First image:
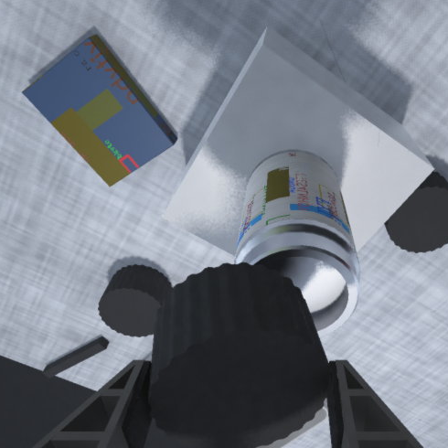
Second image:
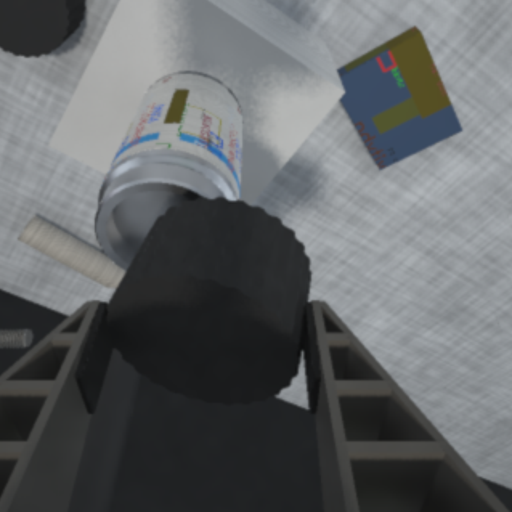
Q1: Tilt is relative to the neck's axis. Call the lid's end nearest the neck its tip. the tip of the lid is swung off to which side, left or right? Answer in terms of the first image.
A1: left
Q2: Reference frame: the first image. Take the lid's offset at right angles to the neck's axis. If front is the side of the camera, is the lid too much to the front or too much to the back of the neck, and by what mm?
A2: Too much to the back, 1.7 mm.
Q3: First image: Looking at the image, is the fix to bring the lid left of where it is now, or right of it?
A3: The fix is to bring it right.
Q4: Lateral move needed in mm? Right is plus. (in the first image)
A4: 22.9 mm
